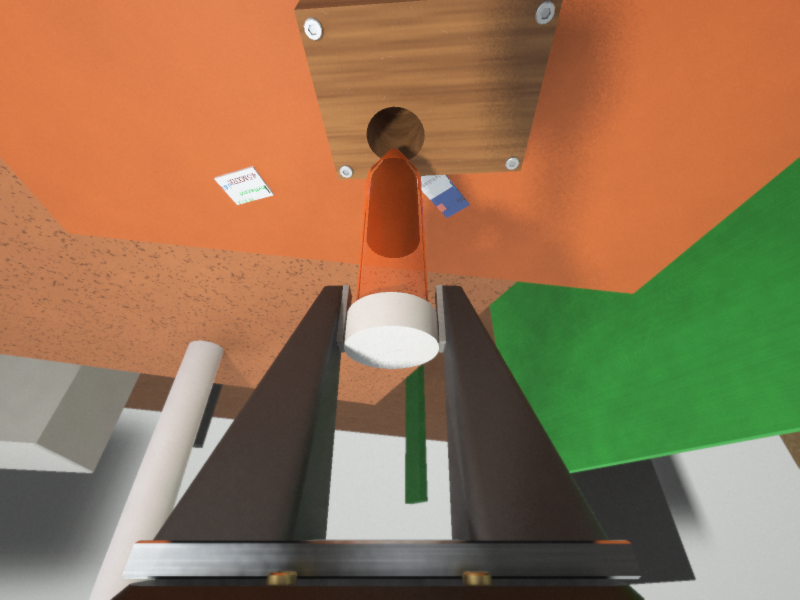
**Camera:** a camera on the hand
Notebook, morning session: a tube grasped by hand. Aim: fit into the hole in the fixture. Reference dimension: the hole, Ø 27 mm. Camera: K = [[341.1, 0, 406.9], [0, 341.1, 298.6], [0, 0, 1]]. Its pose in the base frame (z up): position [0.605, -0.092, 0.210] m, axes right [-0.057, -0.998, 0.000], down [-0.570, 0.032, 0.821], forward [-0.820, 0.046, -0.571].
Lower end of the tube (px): (394, 154)
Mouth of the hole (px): (395, 136)
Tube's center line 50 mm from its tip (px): (393, 227)
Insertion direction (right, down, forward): [0.00, -0.82, 0.57]
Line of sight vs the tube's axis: 32.2°
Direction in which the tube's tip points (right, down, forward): [-0.01, -0.82, 0.57]
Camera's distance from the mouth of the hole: 17.5 cm
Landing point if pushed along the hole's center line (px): (394, 152)
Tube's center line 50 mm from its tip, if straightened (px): (391, 227)
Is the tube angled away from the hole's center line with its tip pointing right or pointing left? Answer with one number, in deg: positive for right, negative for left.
-0.8
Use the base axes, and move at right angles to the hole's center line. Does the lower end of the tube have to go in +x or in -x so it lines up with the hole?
+x
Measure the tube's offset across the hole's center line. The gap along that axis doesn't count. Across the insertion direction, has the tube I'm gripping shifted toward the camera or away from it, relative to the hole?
It has shifted away from the camera.
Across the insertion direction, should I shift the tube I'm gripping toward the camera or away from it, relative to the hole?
I should shift it toward the camera.
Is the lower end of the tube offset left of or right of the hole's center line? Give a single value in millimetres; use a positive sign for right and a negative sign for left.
-0.3
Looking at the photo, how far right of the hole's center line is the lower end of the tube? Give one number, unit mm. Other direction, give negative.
-0.3
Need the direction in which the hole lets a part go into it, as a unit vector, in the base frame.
[0.00, 0.00, -1.00]
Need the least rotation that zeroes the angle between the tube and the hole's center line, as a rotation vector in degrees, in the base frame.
[-1, 0, 0]
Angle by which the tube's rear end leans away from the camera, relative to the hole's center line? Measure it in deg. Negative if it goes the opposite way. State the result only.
-0.1
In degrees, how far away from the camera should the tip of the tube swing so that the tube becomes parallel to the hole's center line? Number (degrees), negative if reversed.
-0.1
